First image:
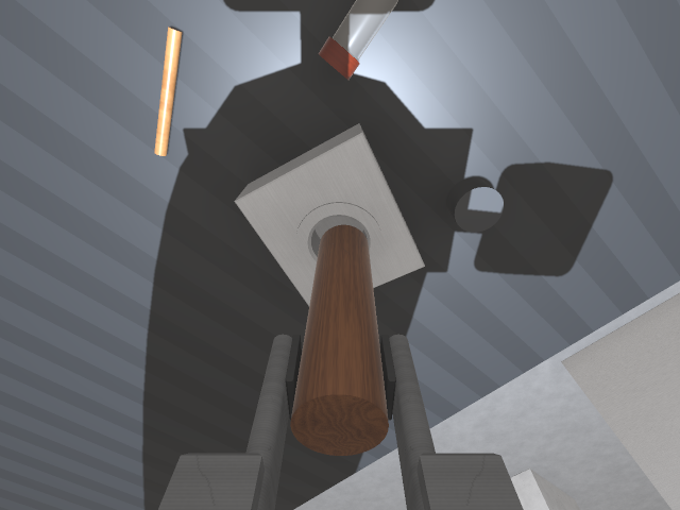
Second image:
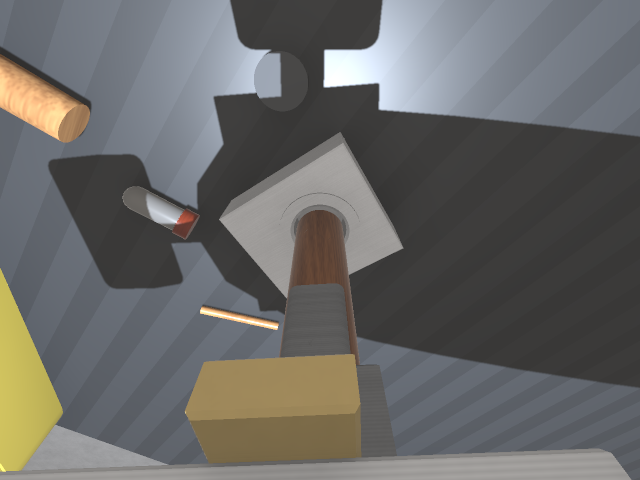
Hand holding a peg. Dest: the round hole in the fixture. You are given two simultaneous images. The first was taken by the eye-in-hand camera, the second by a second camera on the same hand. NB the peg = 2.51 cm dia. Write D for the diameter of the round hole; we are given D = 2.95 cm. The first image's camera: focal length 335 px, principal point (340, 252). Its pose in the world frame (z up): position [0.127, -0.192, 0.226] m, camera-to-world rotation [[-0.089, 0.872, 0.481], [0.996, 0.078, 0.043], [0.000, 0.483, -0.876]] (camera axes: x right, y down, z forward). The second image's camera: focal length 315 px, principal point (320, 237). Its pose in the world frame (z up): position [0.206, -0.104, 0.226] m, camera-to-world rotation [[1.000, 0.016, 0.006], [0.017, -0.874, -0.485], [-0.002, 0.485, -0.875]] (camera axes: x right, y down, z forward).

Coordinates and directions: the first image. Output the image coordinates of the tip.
(343, 247)

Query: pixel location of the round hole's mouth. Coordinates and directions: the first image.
(339, 243)

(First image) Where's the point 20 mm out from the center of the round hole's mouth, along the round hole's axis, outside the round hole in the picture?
(338, 263)

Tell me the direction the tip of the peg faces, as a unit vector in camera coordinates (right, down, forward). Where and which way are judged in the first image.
[0.02, -0.48, 0.88]

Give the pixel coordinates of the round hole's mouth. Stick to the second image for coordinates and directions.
(320, 231)

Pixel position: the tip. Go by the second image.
(319, 230)

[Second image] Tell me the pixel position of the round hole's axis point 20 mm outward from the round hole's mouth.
(319, 250)

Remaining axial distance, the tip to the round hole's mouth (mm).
3 mm

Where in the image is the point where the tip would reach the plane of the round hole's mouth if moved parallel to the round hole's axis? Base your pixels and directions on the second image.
(319, 227)

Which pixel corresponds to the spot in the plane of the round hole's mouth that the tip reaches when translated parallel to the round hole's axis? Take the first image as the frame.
(343, 244)

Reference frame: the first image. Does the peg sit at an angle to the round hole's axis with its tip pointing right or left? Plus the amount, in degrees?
1 degree right

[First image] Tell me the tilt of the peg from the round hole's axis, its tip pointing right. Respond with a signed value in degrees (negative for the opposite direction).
+1
